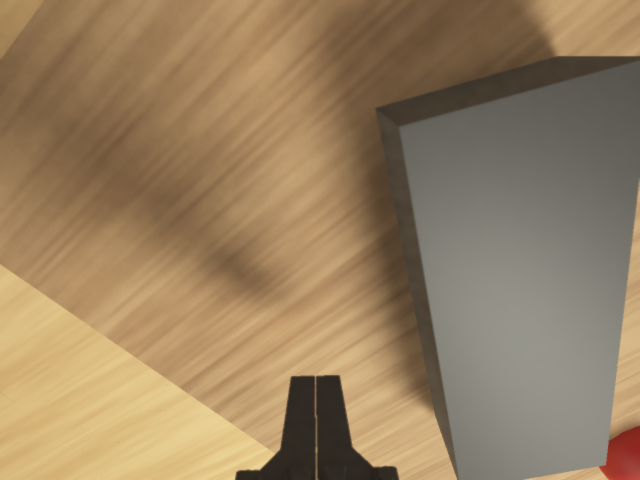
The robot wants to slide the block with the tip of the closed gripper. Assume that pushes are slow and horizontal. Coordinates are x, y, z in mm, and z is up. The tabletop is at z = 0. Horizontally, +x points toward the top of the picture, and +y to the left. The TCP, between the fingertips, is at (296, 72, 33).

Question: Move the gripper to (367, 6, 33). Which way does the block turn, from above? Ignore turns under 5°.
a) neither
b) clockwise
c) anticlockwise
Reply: b

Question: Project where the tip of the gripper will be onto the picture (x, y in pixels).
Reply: (521, 219)

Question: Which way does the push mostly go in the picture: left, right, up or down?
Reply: right

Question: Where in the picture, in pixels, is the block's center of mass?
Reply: (502, 304)

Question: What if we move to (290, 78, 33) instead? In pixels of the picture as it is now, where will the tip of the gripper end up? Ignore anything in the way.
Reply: (301, 395)
